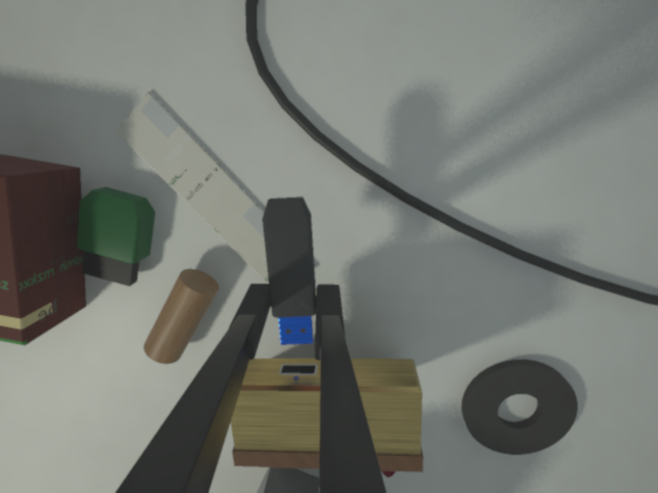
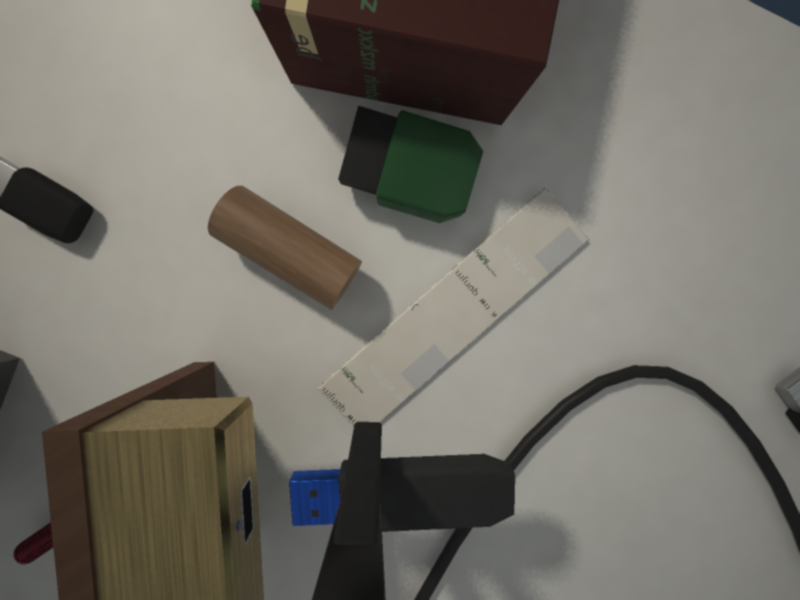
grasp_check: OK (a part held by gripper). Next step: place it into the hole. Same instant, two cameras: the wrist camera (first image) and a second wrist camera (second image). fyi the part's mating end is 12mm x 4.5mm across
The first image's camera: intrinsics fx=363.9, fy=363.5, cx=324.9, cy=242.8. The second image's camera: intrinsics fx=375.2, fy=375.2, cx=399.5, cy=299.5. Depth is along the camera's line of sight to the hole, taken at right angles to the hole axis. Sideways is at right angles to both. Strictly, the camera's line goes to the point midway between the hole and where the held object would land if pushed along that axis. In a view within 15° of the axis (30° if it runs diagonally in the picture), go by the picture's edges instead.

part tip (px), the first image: (297, 341)
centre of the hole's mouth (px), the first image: (298, 369)
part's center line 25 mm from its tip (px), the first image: (292, 279)
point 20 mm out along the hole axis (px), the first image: (294, 321)
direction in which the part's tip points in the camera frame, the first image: [0.05, 0.96, 0.28]
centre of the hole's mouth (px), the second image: (247, 510)
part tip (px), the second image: (292, 498)
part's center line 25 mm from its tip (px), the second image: (394, 493)
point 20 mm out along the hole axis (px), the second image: (332, 506)
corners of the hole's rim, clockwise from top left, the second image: (249, 478), (252, 528), (244, 543), (241, 490)
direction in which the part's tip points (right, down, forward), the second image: [-1.00, 0.03, -0.03]
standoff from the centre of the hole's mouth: 9.7 mm
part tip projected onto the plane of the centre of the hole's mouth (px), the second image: (252, 500)
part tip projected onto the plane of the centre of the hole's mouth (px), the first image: (299, 363)

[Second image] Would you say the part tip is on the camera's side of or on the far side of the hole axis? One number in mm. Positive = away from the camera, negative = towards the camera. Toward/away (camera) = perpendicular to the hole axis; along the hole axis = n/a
2.9

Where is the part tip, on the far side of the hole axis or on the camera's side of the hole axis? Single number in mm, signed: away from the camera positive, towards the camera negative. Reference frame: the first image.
3.5

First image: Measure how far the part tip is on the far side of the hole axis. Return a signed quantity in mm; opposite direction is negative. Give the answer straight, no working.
3.5
